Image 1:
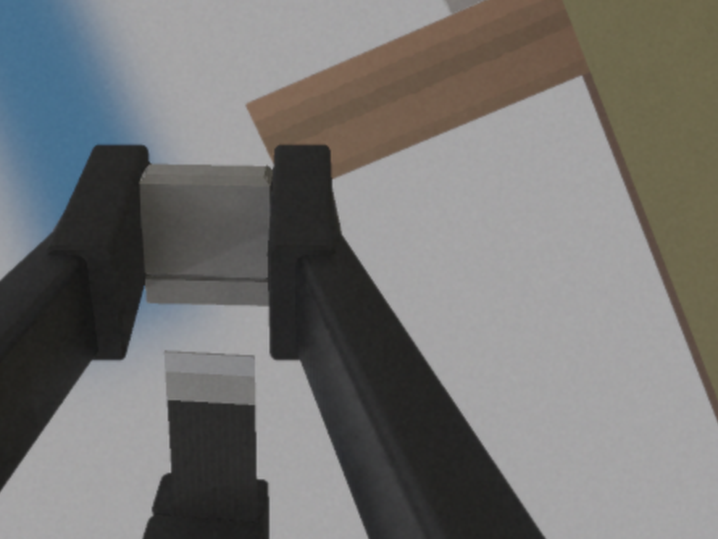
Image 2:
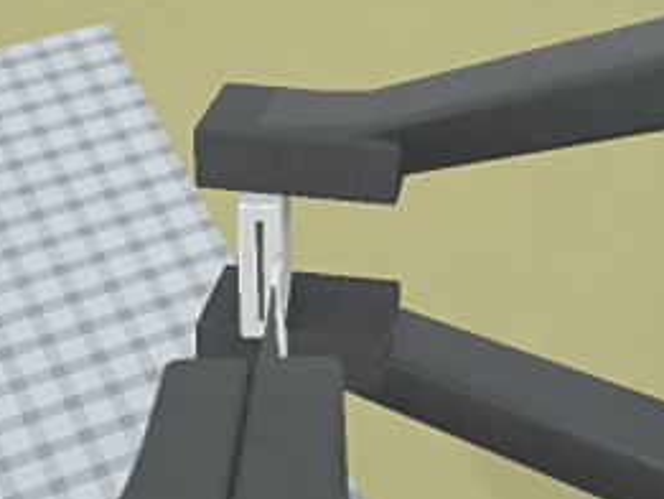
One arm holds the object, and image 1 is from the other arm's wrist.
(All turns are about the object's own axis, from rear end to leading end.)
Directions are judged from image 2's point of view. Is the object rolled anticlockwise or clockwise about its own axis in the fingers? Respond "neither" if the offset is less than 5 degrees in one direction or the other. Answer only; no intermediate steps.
neither

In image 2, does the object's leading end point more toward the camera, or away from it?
away
